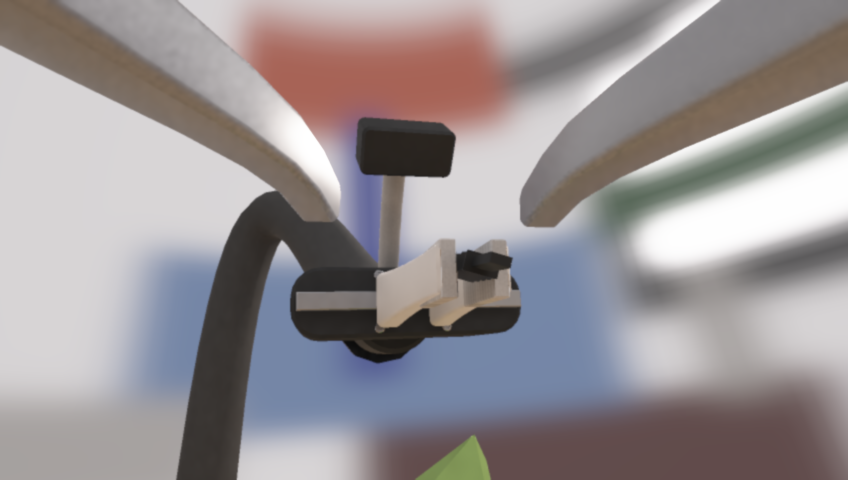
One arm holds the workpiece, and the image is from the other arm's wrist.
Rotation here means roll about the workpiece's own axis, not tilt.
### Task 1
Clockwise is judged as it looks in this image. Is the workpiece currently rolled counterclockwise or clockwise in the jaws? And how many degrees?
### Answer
clockwise, 15°
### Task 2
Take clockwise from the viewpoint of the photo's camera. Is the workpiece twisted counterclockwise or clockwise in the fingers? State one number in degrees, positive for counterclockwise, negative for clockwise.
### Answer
-15
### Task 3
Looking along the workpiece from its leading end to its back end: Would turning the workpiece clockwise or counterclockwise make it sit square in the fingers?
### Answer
counterclockwise
